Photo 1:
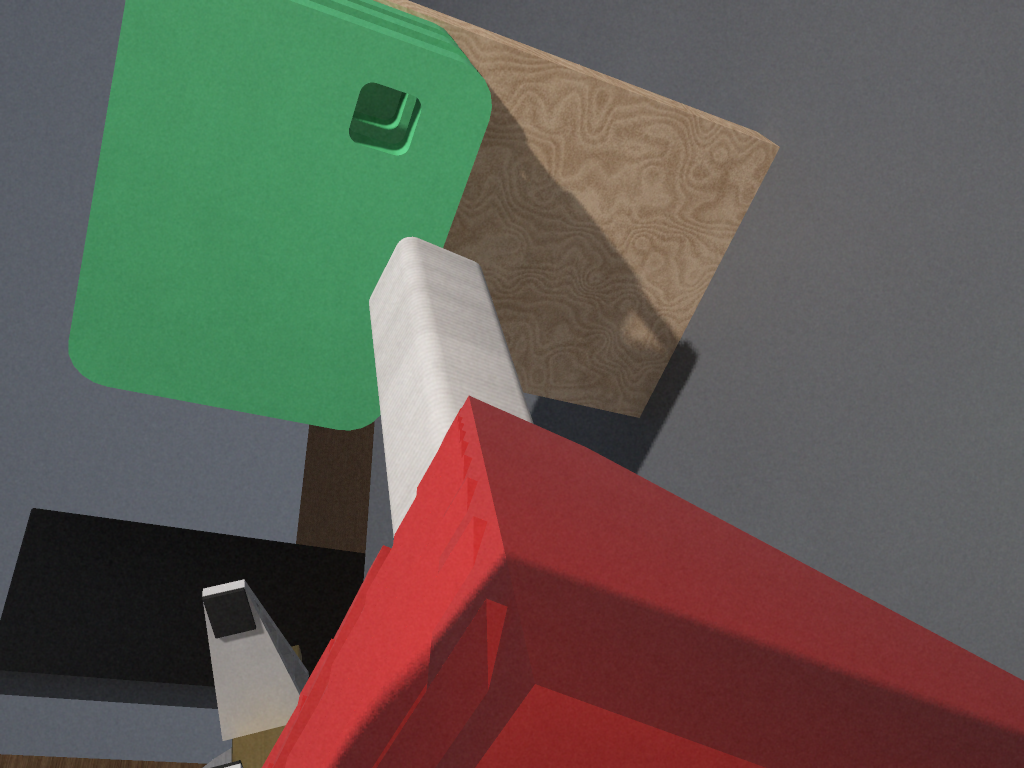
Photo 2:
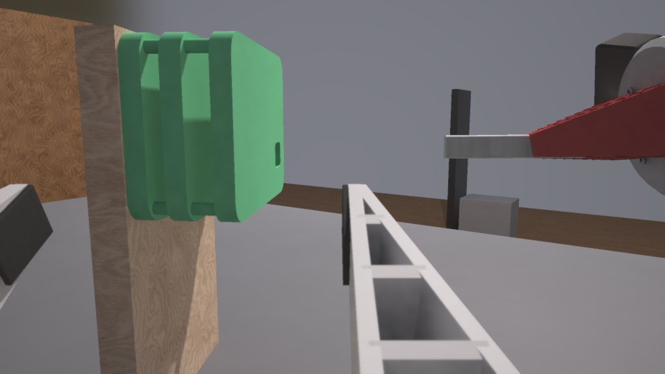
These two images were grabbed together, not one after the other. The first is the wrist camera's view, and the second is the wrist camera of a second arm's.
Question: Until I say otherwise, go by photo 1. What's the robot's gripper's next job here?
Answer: Swing the held square peg's back end 2° to the right, pivoting on its tip. Roll it 7° anticlockwise, as seen from its back end. Move the held square peg 2.1 mm to the right and 4.6 mm further from the camera. Then guide it straight in.
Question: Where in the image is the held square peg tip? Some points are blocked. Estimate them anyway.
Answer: (425, 288)
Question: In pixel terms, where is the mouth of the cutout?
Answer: (385, 119)
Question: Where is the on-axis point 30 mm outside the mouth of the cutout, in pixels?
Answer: (402, 168)
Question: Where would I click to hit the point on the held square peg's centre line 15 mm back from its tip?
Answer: (440, 355)
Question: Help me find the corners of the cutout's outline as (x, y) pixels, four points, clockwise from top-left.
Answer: (363, 78), (424, 99), (405, 158), (345, 140)
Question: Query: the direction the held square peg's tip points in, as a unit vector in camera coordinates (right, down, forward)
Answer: [-0.18, -0.56, 0.81]
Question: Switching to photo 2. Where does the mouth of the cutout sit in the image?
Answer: (277, 154)
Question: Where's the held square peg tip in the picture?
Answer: (444, 147)
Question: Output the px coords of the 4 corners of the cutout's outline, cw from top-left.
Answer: (275, 143), (280, 141), (280, 165), (275, 168)
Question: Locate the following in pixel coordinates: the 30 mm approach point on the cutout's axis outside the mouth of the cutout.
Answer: (335, 155)
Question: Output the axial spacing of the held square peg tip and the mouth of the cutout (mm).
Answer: 84.8
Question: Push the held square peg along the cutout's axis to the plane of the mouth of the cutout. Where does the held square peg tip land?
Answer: (278, 146)
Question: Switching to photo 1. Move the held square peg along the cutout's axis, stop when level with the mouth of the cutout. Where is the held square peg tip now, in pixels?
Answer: (367, 101)
